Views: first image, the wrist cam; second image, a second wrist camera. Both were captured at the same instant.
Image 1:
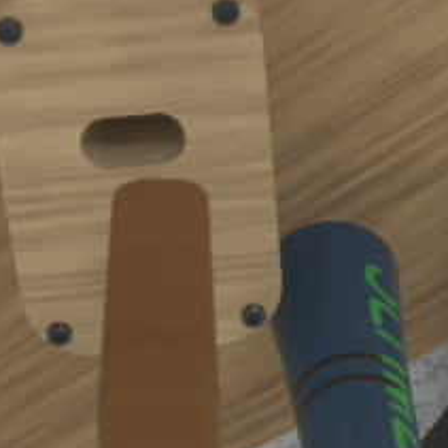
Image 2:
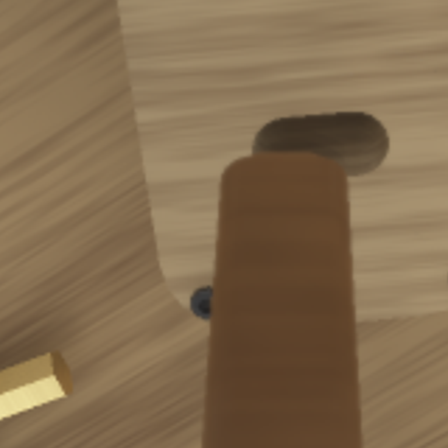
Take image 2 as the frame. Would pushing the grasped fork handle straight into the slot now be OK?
Not yet. Twist the grasped fork handle 6° counterclockwise, as seen from its tail end. Move the grasped fork handle 4.5 mm right and 3.1 mm farther from the camera. Then slide it straight in.
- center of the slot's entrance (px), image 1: (133, 141)
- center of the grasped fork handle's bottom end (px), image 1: (160, 189)
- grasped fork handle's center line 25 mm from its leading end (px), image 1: (159, 270)
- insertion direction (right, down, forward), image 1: [-0.06, -0.47, 0.88]
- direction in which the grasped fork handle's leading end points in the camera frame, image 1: [-0.06, -0.47, 0.88]
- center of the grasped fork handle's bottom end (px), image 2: (284, 167)
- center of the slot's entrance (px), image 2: (320, 146)
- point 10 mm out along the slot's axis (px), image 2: (321, 184)
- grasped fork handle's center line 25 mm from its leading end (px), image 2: (283, 274)
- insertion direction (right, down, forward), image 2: [-0.06, -0.47, 0.88]
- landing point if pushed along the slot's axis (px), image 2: (284, 125)
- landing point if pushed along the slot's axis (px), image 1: (160, 157)
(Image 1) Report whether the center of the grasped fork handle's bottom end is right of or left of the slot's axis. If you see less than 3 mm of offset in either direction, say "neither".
right
